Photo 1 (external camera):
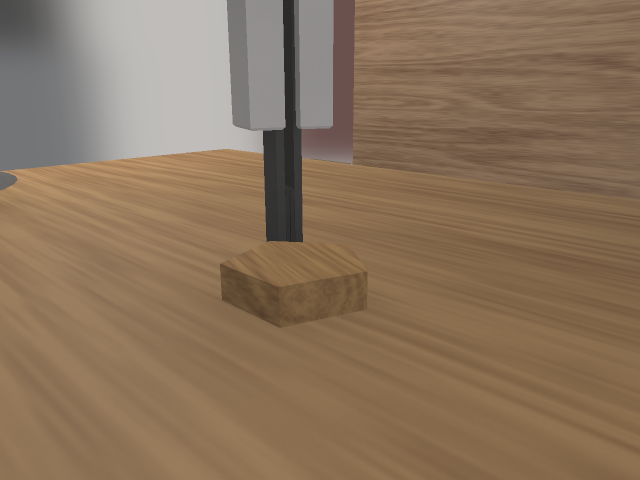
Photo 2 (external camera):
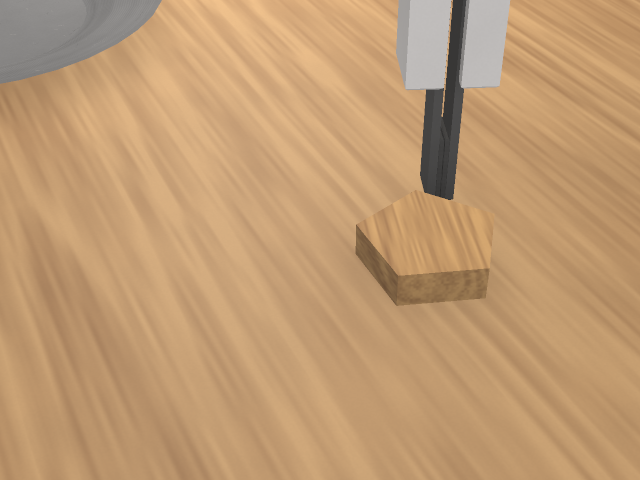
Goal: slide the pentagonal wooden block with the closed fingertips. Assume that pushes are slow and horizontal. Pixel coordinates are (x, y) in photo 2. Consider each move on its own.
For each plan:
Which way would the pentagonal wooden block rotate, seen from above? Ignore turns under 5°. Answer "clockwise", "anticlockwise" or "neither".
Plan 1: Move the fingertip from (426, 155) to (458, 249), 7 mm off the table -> clockwise
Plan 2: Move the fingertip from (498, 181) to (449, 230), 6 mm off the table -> neither
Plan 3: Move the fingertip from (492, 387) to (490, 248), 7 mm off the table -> anticlockwise
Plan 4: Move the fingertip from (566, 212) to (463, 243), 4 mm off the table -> neither
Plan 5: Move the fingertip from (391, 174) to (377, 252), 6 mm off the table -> anticlockwise
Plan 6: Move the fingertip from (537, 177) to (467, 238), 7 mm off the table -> clockwise
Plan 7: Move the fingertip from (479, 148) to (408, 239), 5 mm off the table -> anticlockwise
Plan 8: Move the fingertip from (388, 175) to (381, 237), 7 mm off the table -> anticlockwise
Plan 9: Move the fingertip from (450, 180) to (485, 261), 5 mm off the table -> clockwise
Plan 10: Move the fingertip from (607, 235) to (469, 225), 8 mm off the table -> anticlockwise
